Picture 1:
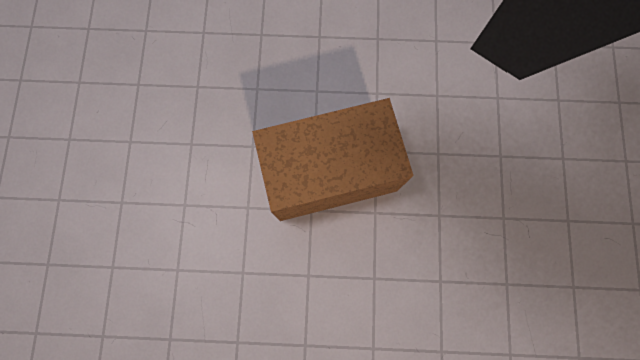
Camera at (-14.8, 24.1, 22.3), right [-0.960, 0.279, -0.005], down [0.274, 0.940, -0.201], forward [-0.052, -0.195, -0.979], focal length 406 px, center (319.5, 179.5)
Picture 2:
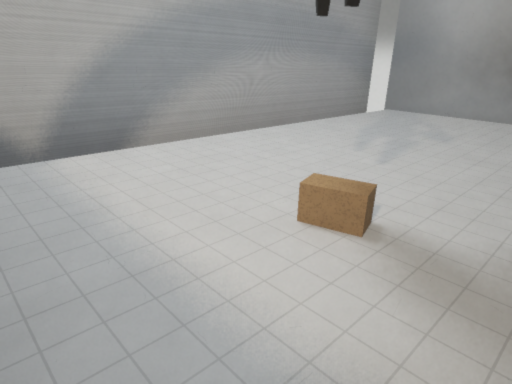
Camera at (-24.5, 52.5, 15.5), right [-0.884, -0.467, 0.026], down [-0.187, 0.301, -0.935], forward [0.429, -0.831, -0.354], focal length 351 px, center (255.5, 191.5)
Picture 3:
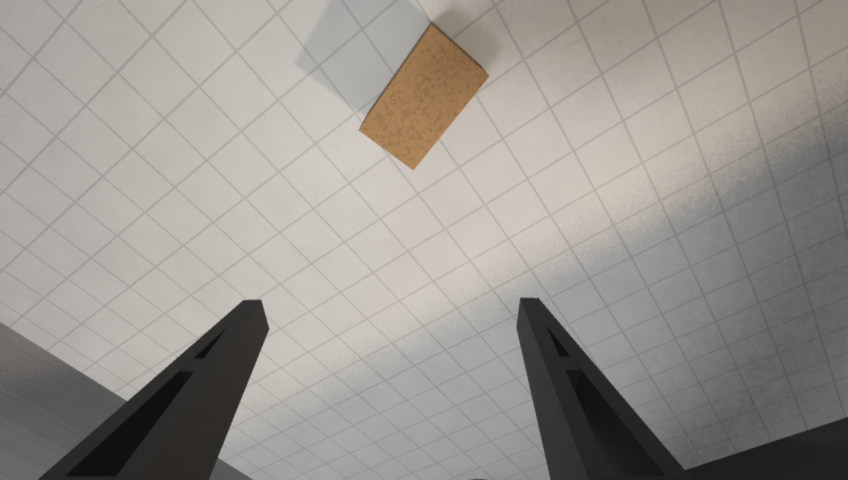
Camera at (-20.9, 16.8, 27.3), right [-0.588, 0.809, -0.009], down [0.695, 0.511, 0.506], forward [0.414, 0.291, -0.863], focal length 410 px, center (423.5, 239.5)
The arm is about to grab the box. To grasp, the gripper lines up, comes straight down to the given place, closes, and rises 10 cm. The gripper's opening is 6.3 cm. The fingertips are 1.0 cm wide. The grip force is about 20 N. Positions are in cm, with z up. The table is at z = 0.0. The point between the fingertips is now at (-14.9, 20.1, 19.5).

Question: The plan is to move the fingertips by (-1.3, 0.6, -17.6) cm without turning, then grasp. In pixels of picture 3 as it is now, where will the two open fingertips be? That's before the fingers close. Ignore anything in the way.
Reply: (381, 115) and (484, 114)

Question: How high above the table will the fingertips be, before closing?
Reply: 1.9 cm

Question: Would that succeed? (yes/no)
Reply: no
